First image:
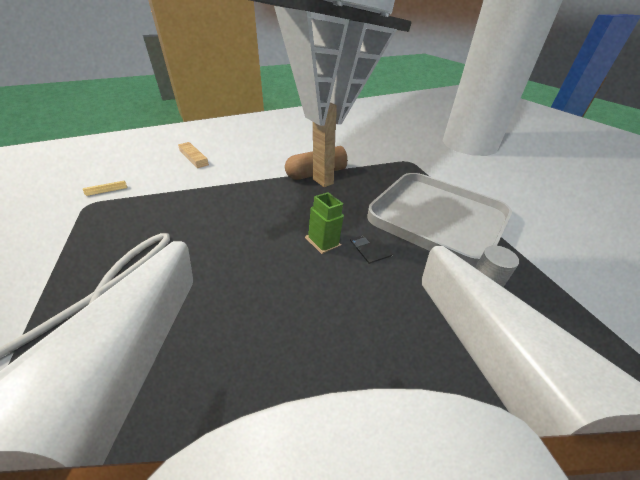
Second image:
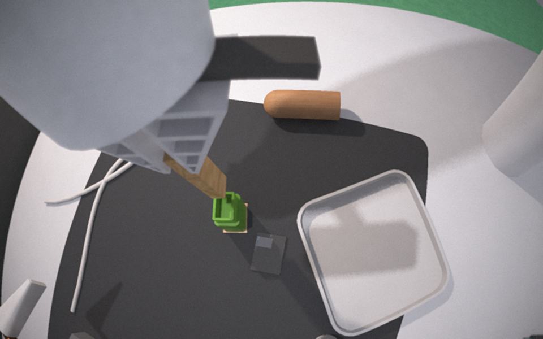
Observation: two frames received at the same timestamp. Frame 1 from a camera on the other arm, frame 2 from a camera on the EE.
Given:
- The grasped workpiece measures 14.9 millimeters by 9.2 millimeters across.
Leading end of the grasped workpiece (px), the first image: [323, 181]
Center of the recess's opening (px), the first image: [328, 200]
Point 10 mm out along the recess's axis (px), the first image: [330, 189]
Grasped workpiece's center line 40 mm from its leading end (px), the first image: [323, 131]
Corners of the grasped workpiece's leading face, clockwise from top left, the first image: [313, 179], [322, 175], [333, 183], [324, 187]
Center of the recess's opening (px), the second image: [223, 205]
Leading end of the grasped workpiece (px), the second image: [219, 187]
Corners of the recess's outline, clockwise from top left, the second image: [216, 194], [231, 194], [230, 217], [214, 217]
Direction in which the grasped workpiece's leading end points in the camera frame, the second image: [0.17, 0.39, 0.91]
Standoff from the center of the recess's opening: 12.2 mm
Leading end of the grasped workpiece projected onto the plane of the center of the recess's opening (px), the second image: [223, 193]
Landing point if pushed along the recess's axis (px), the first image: [321, 194]
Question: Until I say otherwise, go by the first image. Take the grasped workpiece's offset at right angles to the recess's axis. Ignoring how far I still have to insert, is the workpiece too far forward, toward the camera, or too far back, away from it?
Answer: It's too far back.
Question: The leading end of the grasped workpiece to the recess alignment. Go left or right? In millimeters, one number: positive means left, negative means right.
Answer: -6.0
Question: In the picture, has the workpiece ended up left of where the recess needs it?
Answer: Yes
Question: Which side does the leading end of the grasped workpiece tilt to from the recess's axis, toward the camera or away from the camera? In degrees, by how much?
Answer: Away, 4°
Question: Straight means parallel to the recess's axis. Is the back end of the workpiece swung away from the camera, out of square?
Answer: No
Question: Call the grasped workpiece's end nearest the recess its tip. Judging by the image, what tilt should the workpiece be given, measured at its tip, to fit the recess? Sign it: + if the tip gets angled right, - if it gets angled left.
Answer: -5°
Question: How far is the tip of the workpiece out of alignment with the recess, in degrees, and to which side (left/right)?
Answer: 5 degrees, right
